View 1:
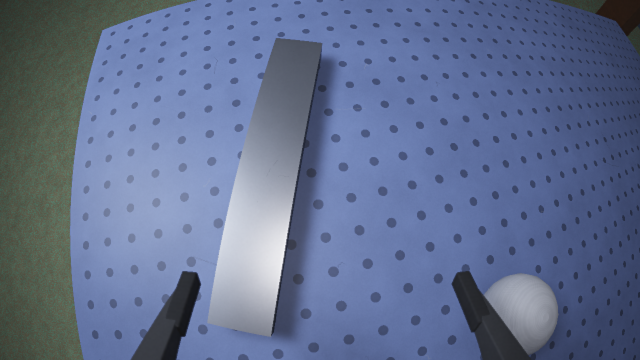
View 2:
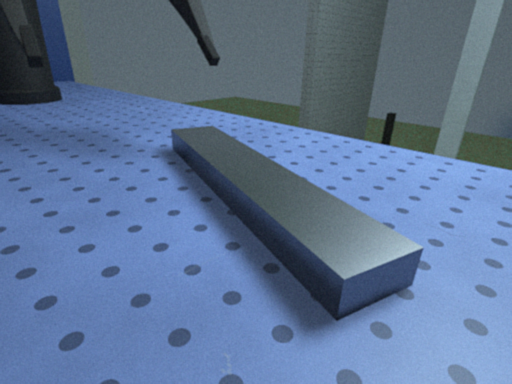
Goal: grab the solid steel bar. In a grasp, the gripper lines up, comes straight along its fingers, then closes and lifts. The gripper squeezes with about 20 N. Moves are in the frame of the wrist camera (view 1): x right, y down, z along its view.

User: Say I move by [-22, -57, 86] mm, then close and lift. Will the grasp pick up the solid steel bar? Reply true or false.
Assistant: true
